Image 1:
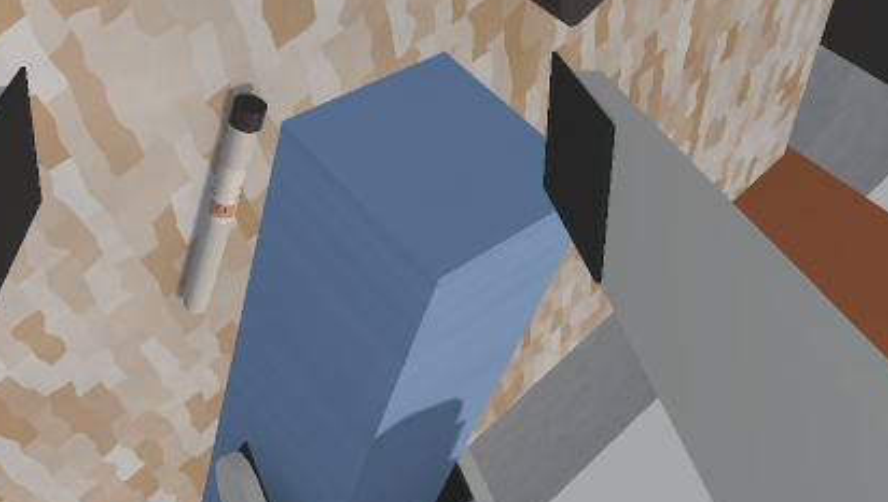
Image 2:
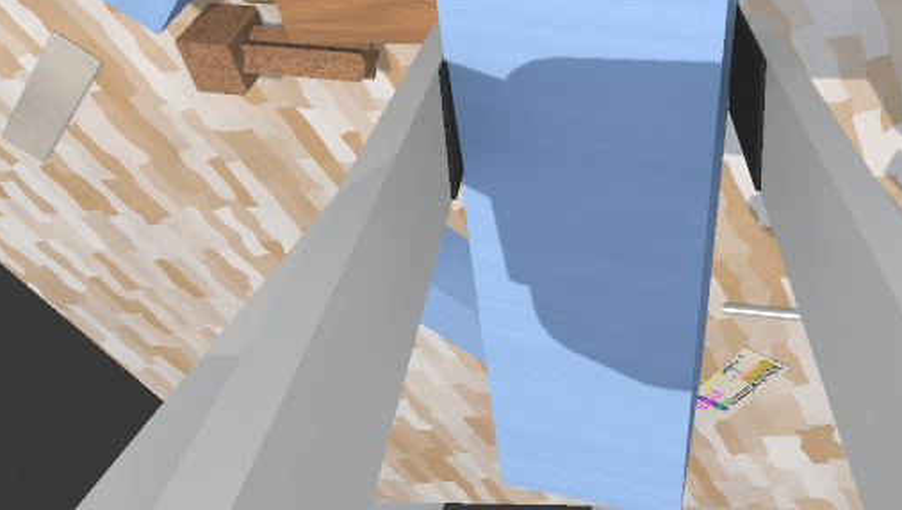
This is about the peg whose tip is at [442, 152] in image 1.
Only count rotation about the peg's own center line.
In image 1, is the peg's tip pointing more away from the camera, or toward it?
Toward

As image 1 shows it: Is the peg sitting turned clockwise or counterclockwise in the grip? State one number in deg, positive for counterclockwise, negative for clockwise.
13

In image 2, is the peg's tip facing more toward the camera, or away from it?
Away

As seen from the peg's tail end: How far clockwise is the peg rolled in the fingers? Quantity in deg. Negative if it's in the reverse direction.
13

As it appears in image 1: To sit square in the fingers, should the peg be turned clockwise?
Yes
